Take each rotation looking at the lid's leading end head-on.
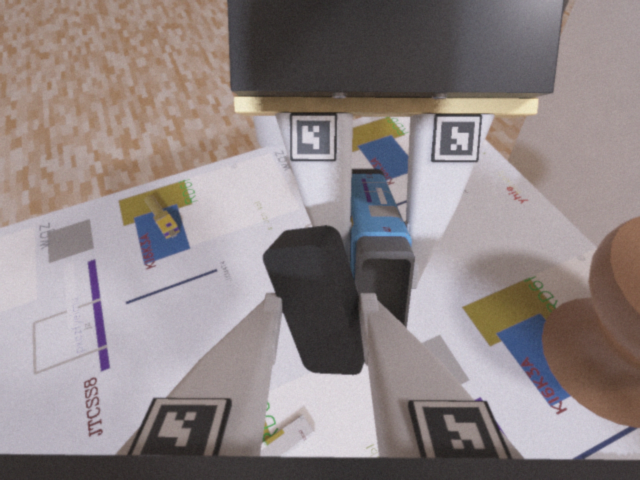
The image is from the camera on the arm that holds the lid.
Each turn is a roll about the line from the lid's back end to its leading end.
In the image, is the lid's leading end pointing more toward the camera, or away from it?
away
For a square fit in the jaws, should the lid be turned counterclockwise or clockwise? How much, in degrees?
counterclockwise, 17.6°
